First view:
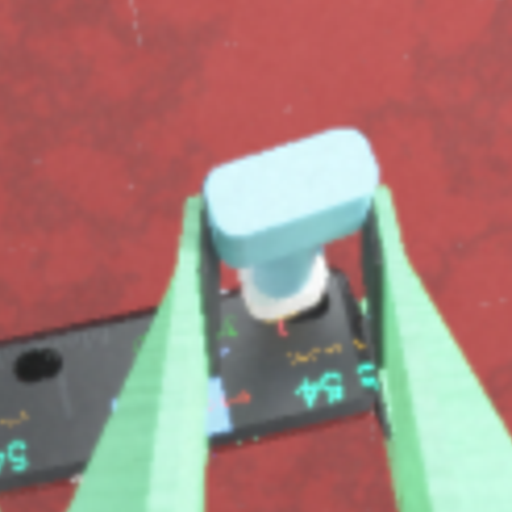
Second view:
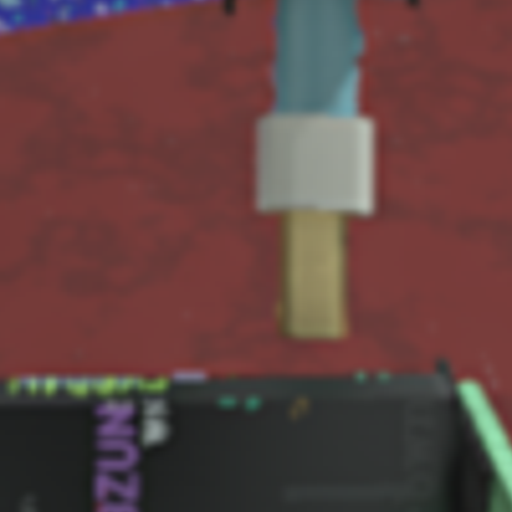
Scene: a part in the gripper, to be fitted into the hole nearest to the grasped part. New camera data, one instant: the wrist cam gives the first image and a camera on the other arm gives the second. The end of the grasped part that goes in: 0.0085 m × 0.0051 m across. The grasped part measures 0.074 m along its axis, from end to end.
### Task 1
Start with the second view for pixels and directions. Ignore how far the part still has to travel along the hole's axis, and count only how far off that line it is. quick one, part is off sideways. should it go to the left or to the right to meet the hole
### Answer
to the right

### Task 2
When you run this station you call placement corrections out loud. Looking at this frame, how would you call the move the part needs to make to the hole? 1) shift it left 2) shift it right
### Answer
2

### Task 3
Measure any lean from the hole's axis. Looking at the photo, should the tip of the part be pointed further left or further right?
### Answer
It should be pointed further right.

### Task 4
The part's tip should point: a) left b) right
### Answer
b
